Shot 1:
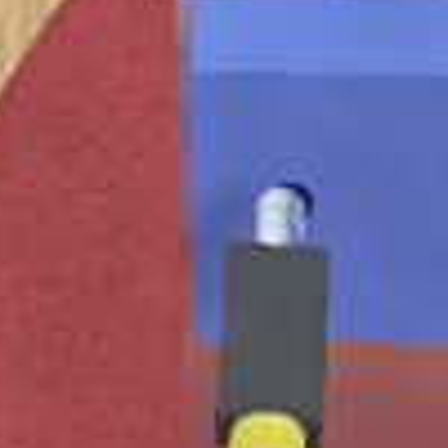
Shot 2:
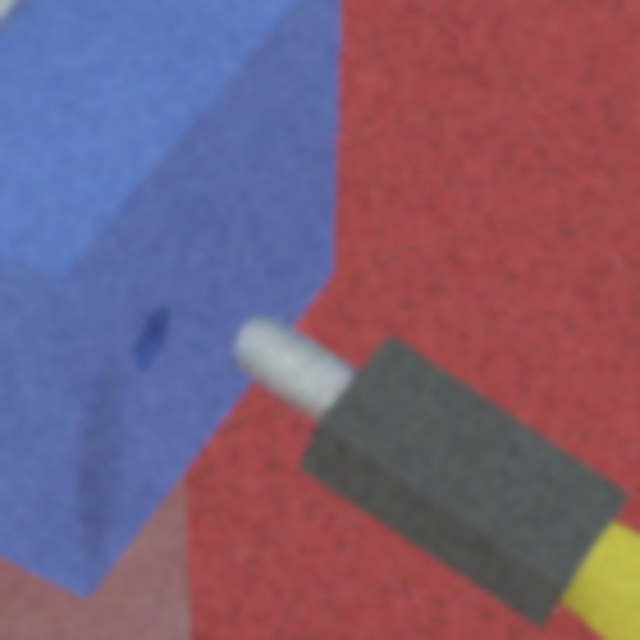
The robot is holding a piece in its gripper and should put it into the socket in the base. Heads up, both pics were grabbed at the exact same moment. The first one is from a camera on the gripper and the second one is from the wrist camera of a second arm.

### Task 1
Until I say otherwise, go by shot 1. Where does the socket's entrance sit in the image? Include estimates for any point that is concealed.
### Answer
(291, 202)
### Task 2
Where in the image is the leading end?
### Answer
(280, 199)
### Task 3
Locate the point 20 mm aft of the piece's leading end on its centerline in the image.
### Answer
(274, 325)
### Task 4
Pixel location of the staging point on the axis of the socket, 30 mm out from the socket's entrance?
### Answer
(298, 349)
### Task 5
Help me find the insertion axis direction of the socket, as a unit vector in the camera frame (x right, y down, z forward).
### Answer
[0.03, -0.64, 0.77]
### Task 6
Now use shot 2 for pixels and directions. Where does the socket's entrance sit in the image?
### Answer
(152, 337)
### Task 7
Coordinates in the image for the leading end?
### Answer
(244, 335)
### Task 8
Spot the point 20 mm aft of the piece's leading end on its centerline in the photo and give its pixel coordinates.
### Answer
(438, 463)
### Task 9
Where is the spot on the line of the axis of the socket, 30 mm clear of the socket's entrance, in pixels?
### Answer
(449, 465)
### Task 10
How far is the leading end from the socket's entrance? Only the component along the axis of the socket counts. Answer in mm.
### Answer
10.7 mm
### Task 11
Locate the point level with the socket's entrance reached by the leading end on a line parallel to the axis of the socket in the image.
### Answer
(138, 290)
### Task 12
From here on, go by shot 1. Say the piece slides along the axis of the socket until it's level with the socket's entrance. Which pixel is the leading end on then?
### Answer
(278, 152)
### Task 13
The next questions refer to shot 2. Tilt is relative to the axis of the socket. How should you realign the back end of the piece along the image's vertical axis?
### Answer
Tilt it up
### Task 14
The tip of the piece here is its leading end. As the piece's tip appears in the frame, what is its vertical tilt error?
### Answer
Tip tilted up
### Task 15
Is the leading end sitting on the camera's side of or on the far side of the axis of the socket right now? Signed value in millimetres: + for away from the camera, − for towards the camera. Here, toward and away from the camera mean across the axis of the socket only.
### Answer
-7.7
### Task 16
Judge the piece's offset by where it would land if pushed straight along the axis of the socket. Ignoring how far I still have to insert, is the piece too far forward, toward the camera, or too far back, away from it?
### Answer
It's too far forward.
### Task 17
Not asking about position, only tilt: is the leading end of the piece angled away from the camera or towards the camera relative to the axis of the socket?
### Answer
towards
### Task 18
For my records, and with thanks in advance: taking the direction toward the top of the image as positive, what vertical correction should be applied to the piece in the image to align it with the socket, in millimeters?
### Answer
-3.4 mm
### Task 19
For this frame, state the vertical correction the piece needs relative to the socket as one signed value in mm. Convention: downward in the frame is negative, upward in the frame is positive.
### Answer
-3.4 mm
